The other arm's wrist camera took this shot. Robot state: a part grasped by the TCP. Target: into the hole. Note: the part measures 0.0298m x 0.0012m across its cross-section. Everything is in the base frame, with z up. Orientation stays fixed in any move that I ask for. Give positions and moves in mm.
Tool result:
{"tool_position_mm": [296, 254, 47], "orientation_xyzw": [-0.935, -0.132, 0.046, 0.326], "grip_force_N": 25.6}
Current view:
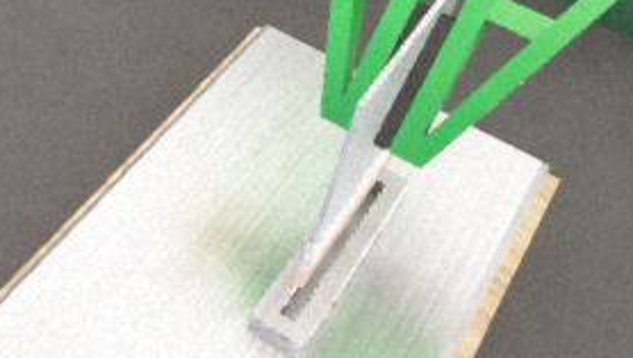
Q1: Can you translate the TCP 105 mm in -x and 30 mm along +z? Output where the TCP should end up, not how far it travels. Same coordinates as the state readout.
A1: [191, 254, 77]

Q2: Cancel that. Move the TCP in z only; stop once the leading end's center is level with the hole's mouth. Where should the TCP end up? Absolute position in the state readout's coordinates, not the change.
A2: [296, 254, 39]
